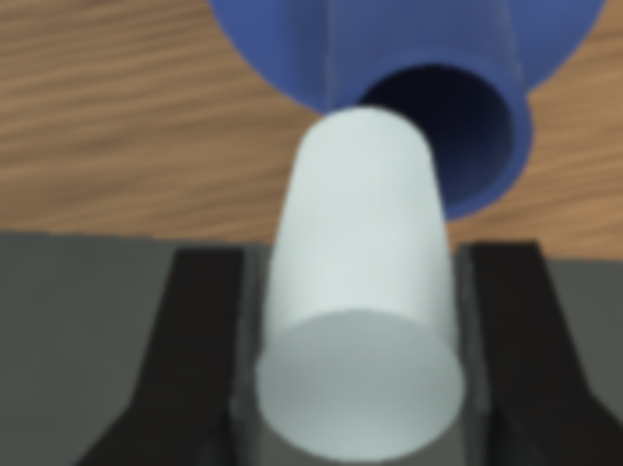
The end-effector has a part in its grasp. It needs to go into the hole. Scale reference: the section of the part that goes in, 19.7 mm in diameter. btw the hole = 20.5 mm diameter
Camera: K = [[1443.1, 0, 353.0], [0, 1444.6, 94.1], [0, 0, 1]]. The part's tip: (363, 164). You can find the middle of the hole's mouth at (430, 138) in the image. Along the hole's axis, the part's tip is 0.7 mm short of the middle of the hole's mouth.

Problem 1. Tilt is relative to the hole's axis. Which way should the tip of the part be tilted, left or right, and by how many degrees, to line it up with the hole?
Left, 2 degrees
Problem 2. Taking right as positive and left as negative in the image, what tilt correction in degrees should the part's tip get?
-2°
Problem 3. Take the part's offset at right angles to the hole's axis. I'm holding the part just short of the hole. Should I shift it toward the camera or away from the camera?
I should shift it toward the camera.
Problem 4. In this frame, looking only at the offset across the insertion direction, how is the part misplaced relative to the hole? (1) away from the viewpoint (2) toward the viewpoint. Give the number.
1
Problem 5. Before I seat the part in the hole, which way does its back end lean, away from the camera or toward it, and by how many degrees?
Away from the camera, by 3 degrees.
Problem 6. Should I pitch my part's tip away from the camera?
Yes.
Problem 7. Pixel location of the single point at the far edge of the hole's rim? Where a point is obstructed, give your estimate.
(434, 208)
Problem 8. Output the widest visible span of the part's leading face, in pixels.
133 px
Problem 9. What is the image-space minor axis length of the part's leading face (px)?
108 px
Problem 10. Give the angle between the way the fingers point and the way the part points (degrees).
3°
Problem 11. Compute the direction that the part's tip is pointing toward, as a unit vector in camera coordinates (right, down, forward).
[0.02, -0.55, 0.84]
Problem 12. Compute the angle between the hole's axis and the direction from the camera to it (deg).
31°
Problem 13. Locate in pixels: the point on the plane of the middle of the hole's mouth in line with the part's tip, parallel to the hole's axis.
(363, 161)
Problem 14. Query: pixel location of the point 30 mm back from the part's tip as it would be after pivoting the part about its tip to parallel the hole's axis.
(368, 320)
